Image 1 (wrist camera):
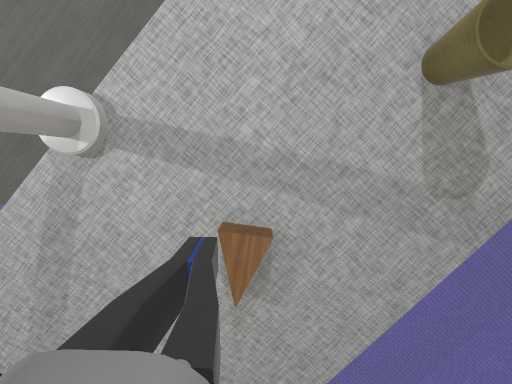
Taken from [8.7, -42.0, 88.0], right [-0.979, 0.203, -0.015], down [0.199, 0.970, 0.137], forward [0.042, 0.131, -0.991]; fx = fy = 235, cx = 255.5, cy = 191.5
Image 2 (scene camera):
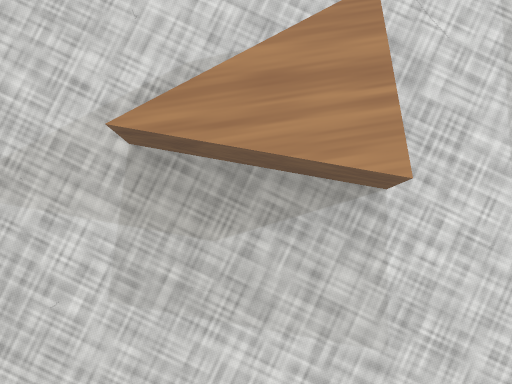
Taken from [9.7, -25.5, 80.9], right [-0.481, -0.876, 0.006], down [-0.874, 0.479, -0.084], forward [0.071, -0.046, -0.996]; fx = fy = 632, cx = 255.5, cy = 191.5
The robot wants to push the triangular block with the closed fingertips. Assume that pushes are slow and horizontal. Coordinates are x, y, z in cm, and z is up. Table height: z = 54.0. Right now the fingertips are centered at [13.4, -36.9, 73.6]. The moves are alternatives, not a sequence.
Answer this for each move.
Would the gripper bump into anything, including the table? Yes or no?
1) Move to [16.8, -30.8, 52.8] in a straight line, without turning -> Yes
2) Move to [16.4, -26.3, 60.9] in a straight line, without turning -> No
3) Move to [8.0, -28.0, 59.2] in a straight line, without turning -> No
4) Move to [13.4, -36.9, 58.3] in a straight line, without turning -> No
